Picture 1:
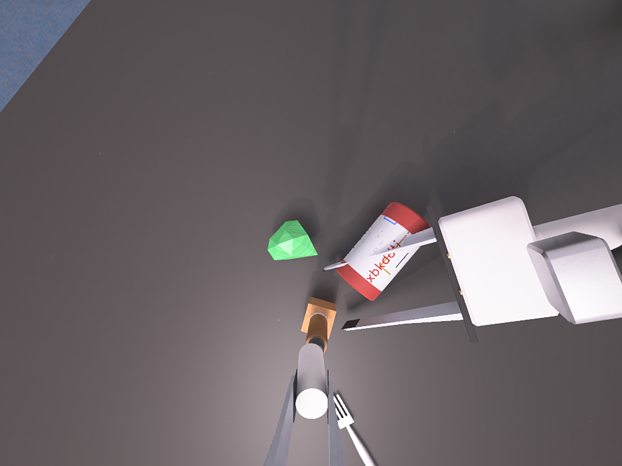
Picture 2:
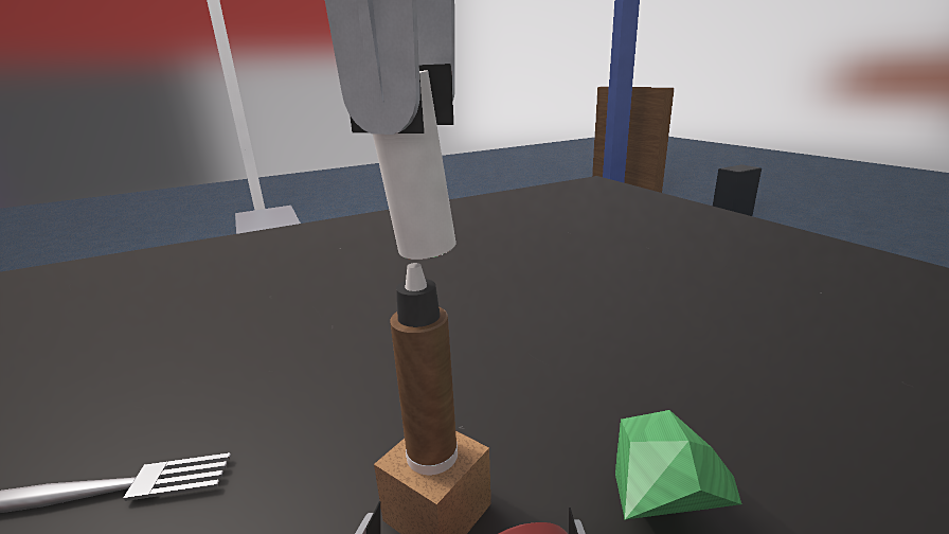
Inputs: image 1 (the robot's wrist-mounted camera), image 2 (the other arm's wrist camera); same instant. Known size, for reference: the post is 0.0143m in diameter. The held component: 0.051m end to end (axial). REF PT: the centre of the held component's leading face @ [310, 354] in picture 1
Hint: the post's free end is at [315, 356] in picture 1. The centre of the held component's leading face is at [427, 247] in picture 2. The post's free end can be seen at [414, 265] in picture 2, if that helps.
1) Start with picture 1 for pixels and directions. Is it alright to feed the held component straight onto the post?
Not yet. Tilt the held component's back end 5° left and 4° towards the camera, pivoting on its leading end. Shift the held component 3.5 mm right and 3.4 mm away from the camera. Then guide it straight on.
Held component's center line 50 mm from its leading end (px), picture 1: [311, 402]
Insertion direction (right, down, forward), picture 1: [0.05, -0.02, 1.00]
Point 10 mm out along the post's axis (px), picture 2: [411, 235]
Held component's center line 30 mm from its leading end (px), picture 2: [409, 153]
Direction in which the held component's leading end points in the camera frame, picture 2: [0.13, 0.90, 0.42]
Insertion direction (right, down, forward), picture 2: [0.04, 0.92, 0.39]
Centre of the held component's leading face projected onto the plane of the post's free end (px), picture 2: [428, 263]
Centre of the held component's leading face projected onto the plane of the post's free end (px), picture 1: [311, 351]
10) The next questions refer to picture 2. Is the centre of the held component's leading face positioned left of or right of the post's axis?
Right
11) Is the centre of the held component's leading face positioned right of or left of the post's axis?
Right
